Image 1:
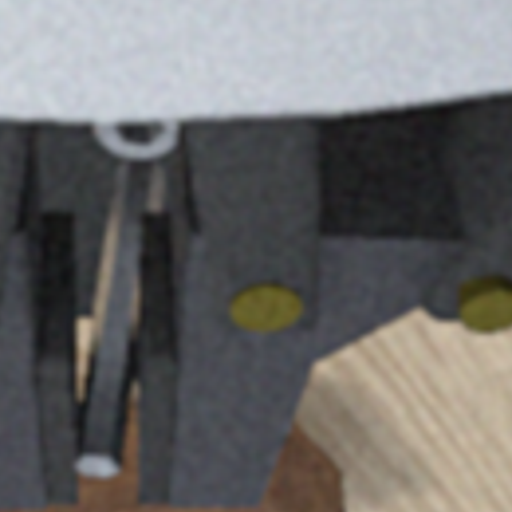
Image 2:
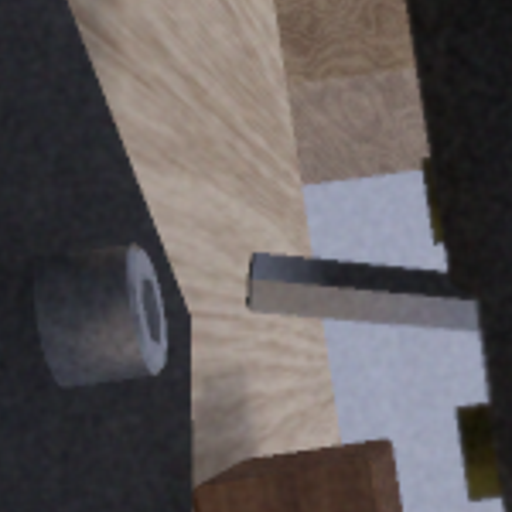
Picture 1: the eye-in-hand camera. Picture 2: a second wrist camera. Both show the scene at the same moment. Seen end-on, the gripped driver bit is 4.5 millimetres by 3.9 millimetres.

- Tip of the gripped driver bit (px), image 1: (142, 167)
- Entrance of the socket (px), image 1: (139, 128)
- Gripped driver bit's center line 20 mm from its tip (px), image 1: (112, 357)
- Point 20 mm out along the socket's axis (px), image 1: (144, 282)
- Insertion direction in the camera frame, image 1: [-0.01, -0.86, 0.51]
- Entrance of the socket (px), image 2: (151, 308)
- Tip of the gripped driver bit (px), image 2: (249, 282)
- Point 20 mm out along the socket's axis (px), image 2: (442, 268)
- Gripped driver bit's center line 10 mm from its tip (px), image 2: (396, 296)
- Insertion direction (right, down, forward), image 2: [-0.98, 0.15, -0.09]
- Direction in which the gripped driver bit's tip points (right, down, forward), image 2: [-0.98, -0.09, -0.19]
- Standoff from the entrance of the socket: 7 mm
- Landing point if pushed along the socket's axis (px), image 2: (145, 296)
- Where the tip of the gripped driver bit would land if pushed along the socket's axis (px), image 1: (141, 118)
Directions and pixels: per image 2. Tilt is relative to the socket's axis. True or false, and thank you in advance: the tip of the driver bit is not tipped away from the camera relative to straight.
True
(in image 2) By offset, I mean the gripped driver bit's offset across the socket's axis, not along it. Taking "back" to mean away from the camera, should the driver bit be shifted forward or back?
back
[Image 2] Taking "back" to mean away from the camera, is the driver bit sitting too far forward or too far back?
too far forward
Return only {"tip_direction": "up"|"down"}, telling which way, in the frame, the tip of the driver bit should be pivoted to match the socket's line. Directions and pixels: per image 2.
{"tip_direction": "down"}
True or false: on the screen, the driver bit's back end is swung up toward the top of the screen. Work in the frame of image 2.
False
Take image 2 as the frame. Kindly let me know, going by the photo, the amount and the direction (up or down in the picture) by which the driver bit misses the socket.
Up, 1 mm
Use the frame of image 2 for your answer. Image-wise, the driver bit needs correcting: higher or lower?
Lower
